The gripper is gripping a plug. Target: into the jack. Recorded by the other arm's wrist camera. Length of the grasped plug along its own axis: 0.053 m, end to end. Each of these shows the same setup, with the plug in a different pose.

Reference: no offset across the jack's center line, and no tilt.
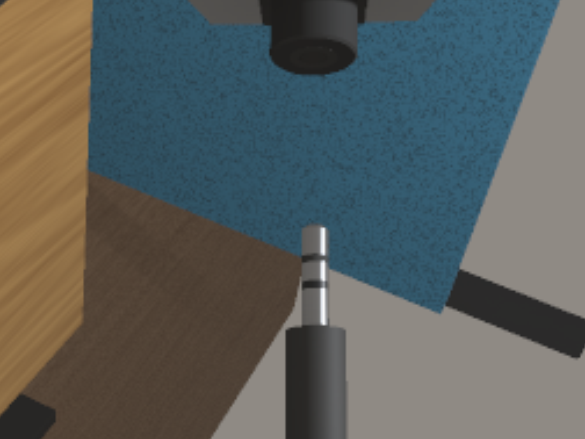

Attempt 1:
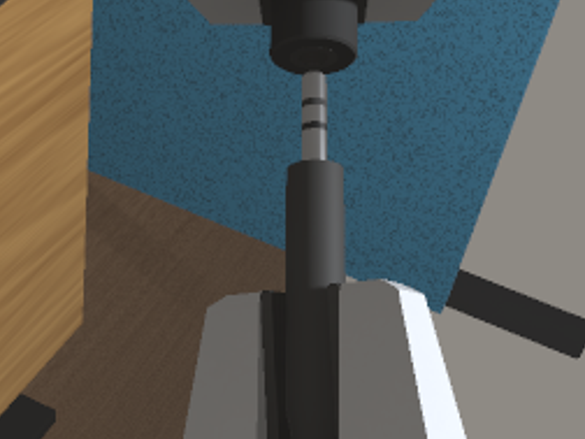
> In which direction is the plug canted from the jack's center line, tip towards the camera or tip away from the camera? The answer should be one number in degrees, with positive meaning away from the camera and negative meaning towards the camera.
0

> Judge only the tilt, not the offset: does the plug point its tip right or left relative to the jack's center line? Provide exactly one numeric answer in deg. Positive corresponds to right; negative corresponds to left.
0

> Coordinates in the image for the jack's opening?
[313, 57]

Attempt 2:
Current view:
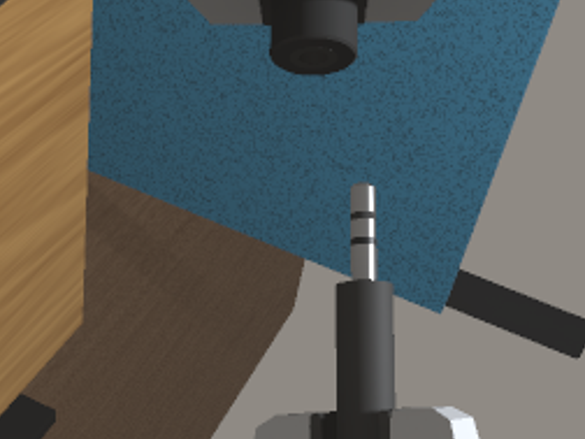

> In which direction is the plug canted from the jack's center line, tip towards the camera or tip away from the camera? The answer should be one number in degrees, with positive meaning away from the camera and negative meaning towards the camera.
-4

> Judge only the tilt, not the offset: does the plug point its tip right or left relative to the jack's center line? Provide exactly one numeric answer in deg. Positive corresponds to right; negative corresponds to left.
0

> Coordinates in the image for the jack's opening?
[313, 57]

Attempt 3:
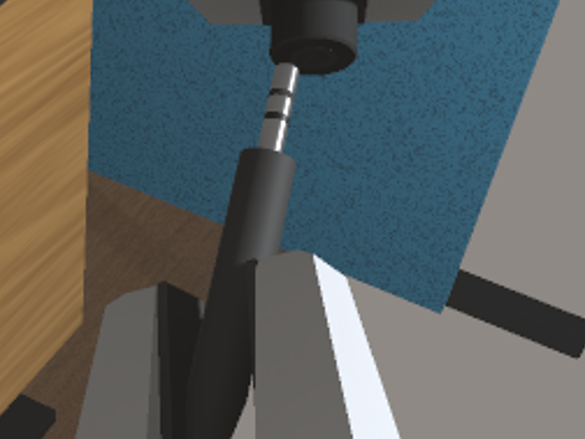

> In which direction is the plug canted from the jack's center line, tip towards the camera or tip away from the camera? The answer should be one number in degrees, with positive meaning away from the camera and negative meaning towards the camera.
1

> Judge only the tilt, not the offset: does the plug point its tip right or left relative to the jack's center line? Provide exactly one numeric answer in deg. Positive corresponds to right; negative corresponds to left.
11

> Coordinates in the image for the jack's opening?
[313, 57]
